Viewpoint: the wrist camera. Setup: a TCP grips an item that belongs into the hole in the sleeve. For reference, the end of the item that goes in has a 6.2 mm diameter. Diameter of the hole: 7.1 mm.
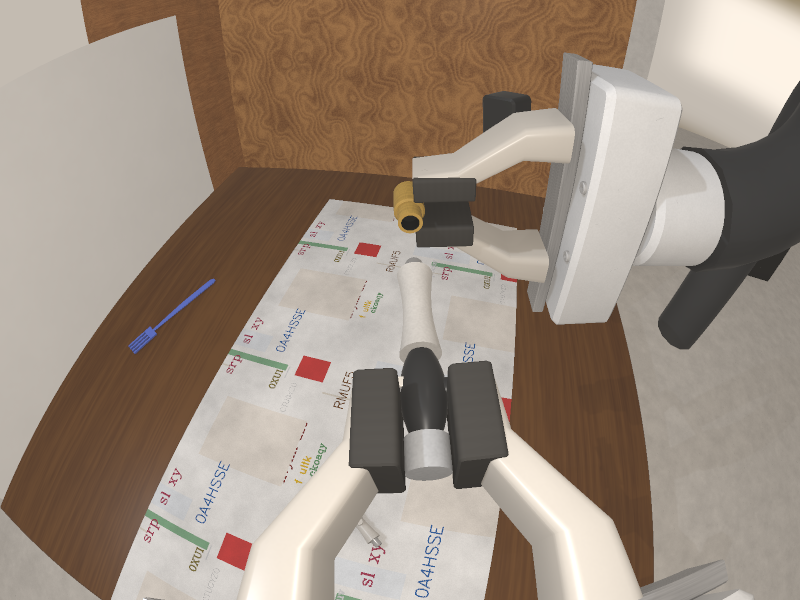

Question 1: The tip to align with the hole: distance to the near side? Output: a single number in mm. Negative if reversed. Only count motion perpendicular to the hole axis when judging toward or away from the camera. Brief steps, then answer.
Tip at (413, 263), hole at (410, 223)
Gap along the axis ≈ 20.3 mm
Pushed straight in, it lands at (410, 230)
Its miss has a component of 6.9 px to the far side
Scale that way ≈ 2.07 px/mm
Offset = 6.9 / 2.07 = 3.3 mm
Final answer: 3.3
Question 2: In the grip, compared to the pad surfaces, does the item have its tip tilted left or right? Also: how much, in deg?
0°
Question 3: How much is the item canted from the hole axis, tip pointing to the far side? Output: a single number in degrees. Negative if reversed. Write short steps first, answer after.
If it were straight, the item would be seen about 40° from end-on
It's seen about 40° from end-on
Its back end leans 40 - 40 = 0°
Final answer: 0
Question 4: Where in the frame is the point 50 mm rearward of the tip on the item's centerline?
(422, 385)
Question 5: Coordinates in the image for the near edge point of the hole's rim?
(409, 215)
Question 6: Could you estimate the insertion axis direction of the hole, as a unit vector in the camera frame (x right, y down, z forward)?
[-0.03, -0.72, 0.70]
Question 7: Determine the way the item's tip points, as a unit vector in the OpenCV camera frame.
[-0.03, -0.72, 0.70]
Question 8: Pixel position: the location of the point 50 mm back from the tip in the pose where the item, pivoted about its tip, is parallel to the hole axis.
(422, 385)
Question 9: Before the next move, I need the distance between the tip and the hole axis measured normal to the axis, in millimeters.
3.4 mm
